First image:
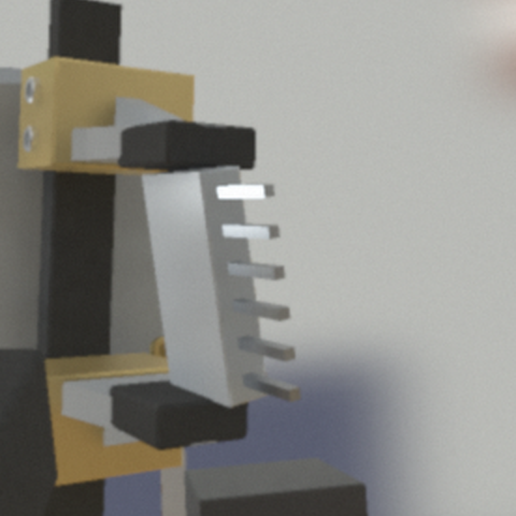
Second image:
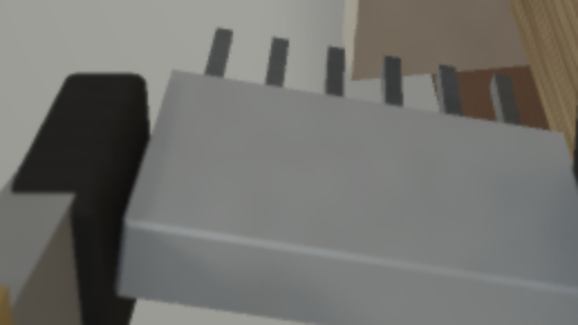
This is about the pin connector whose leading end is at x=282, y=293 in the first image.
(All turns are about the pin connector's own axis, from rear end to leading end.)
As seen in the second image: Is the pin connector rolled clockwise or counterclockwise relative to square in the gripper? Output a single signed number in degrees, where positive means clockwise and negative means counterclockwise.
11
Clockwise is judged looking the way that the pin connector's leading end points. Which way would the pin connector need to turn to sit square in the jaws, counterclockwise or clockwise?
counterclockwise
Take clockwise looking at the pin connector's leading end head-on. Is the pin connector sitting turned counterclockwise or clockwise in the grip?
counterclockwise
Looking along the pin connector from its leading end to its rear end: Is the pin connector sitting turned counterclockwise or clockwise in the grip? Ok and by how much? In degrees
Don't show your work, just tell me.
11° counterclockwise
